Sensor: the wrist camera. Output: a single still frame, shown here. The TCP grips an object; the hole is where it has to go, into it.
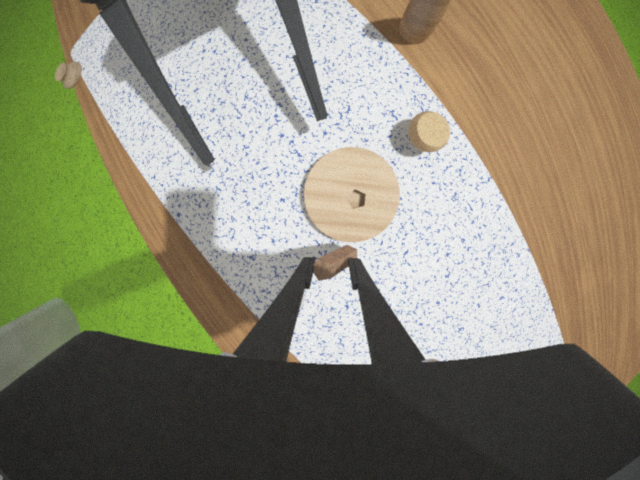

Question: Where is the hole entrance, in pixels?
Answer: [356, 199]
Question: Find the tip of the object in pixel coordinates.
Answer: [349, 254]
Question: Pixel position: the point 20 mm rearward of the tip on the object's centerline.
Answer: [337, 261]
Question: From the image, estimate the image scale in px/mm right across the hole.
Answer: 1.5
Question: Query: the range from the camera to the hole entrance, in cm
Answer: 19.6 cm
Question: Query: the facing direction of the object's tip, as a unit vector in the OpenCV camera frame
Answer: [0.46, -0.17, 0.87]
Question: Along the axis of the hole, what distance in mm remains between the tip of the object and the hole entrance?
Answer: Can't tell exactly from nearly end-on: roughly 0 to 21 mm. A side view would help.
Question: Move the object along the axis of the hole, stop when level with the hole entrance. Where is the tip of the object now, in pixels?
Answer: [348, 249]
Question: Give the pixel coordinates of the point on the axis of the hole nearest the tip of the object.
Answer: [358, 200]
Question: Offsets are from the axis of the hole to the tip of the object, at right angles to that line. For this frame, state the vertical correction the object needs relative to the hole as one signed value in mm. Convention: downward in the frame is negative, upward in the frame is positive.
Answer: +35.3 mm
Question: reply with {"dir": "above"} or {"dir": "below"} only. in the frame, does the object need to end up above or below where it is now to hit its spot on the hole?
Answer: {"dir": "above"}
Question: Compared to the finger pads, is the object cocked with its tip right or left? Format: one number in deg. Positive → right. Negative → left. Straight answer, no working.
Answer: 25
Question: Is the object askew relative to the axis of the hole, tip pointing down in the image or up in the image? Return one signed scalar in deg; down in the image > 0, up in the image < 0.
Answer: 1
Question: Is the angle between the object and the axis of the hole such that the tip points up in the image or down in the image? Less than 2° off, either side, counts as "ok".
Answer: ok
